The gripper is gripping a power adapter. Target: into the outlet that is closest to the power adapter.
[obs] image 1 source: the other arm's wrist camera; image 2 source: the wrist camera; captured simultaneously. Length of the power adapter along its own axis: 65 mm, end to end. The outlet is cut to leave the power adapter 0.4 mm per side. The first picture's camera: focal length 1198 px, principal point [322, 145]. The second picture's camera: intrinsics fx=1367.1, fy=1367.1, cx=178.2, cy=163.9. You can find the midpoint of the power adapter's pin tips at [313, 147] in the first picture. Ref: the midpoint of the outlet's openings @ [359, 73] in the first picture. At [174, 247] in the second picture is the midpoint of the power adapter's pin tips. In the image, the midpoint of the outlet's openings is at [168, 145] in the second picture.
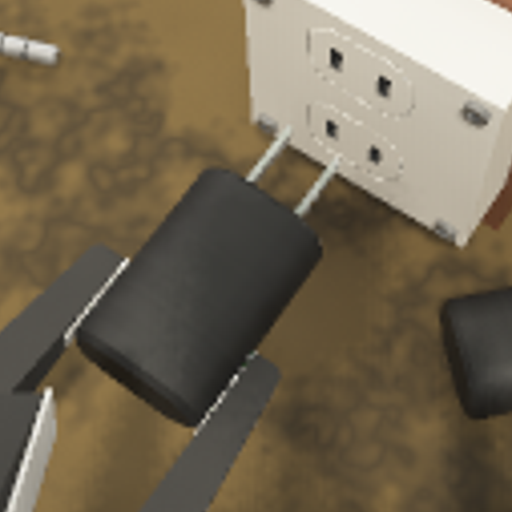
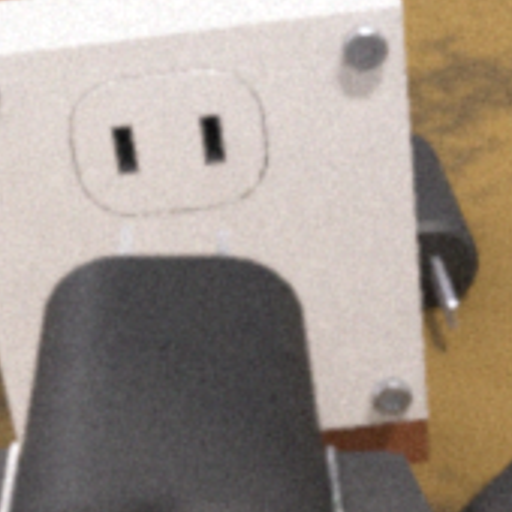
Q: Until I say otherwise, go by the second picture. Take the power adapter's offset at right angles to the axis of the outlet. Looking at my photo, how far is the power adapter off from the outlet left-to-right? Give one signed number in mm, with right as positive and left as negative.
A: +1.0 mm

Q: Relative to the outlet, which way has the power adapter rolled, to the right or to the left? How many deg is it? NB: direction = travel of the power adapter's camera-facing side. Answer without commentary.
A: right, 8°

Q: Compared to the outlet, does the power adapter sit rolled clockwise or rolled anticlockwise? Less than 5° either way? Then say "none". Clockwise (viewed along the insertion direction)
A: clockwise

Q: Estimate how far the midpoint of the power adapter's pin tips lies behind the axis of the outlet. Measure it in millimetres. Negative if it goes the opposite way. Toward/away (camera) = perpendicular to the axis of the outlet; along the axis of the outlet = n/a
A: 6.0
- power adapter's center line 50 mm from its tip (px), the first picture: [177, 325]
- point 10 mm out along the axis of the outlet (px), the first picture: [335, 105]
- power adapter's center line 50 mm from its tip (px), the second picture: [171, 498]
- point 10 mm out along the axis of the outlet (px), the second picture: [168, 177]
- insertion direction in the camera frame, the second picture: [0.00, -0.45, 0.89]
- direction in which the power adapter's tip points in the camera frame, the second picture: [0.00, -0.45, 0.89]
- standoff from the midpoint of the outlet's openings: 18.7 mm
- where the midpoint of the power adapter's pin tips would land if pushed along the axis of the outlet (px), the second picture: [175, 182]
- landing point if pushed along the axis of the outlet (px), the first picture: [358, 87]
